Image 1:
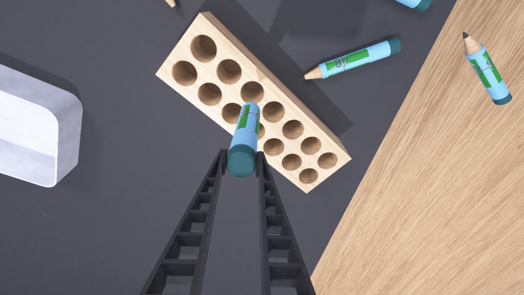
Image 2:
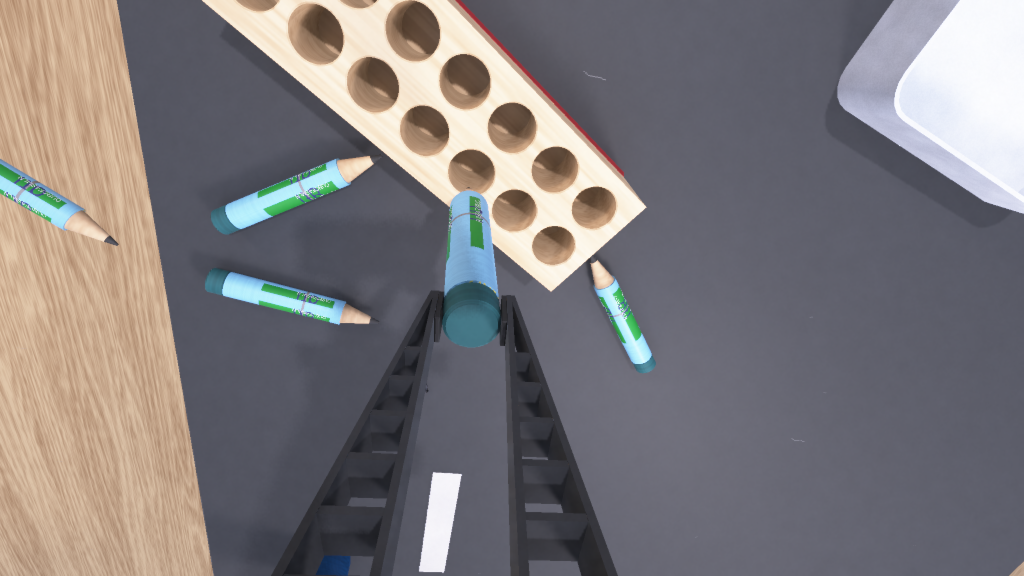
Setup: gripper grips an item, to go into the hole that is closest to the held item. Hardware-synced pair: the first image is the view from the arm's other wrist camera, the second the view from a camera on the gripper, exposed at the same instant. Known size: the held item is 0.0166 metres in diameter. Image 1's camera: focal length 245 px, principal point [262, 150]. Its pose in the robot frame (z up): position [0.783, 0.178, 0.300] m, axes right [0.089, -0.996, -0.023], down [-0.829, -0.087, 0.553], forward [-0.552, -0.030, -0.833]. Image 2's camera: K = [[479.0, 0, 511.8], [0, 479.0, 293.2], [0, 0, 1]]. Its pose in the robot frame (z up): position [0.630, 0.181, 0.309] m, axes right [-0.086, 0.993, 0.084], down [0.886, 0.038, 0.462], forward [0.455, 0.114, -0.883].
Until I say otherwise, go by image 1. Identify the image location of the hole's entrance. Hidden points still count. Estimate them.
[252, 93]

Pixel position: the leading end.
[252, 102]

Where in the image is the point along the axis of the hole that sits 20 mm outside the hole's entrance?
[252, 99]

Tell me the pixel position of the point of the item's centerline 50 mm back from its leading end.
[248, 122]

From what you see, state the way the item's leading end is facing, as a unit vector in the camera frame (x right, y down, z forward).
[0.02, -0.49, 0.87]

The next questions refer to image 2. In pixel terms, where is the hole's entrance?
[471, 173]

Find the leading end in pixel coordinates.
[468, 188]

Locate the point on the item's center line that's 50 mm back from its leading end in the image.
[469, 233]

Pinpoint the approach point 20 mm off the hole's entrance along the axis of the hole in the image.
[469, 185]

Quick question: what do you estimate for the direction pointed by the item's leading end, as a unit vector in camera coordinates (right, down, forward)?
[-0.09, -0.53, 0.84]

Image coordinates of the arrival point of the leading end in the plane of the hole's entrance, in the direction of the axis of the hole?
[471, 172]

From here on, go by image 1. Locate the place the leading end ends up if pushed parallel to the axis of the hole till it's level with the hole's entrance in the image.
[252, 93]

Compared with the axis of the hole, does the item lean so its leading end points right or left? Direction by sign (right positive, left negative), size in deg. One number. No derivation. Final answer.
3.2

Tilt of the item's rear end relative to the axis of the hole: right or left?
left

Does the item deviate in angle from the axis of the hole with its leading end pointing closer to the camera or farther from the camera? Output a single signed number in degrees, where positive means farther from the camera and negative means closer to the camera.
1.1
